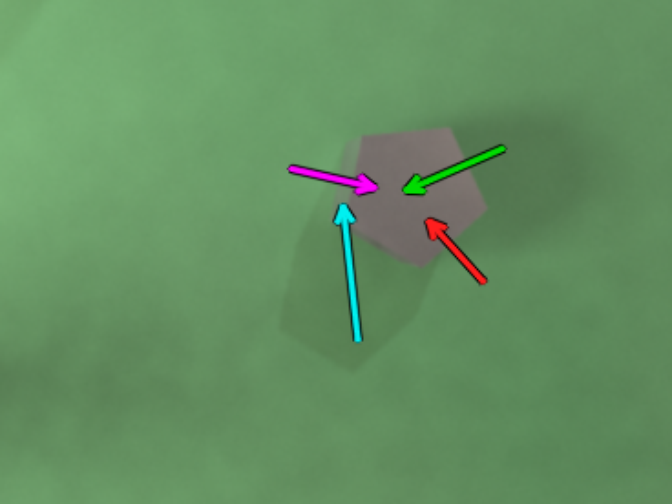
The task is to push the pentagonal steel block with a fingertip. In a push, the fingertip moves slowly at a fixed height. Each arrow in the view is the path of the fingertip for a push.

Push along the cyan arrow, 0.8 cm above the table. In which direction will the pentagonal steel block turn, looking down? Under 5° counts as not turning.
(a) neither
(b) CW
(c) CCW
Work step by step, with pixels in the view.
The push goes from [357, 339] to [343, 206].
In the view, it goes mostly up.
The center of mass is at [402, 192]. Projected to the push's height, it's at [397, 193].
The push's line passes left of the center of mass.
Pushing up, left of the center of mass, turns it clockwise.
Answer: b
